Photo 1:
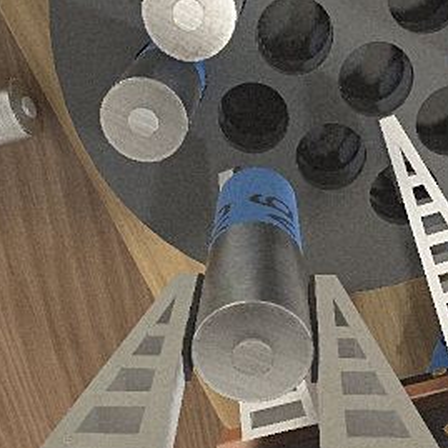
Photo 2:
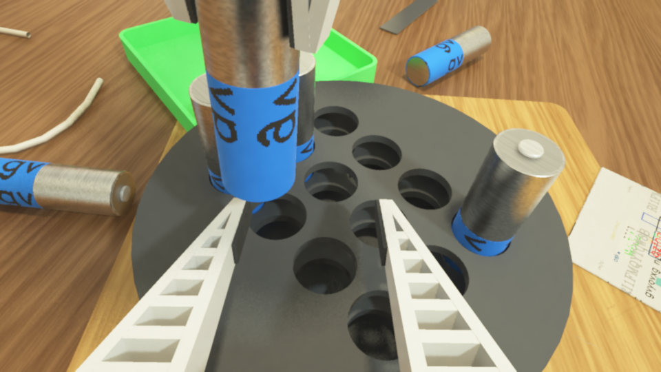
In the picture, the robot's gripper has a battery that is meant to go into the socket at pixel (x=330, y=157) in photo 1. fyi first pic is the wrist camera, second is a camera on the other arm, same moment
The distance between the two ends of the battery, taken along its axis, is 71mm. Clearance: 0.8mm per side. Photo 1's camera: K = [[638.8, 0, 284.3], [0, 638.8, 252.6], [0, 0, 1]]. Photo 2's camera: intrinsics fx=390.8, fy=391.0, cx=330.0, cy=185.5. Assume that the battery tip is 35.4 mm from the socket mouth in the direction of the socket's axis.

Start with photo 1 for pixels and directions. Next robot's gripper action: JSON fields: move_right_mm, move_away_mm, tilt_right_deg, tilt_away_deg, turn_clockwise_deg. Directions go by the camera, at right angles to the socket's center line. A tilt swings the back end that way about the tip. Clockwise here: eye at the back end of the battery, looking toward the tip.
{"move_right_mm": 22.4, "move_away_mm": 1.8, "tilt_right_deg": -1, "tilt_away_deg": 3, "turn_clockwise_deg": 0}
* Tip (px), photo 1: [257, 204]
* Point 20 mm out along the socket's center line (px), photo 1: [335, 182]
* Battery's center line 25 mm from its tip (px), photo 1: [255, 243]
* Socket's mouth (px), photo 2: [325, 264]
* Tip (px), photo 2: [259, 176]
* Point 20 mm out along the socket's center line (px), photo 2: [328, 231]
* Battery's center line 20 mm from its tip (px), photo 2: [256, 120]
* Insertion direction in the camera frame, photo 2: [-0.06, 0.66, 0.75]
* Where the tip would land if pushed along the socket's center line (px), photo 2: [267, 242]
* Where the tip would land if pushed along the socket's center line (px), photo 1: [260, 157]

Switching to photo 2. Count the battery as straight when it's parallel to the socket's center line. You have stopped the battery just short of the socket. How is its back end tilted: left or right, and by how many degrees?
Right, 2°

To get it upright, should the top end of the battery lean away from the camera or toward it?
toward

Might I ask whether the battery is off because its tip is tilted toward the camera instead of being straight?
Yes
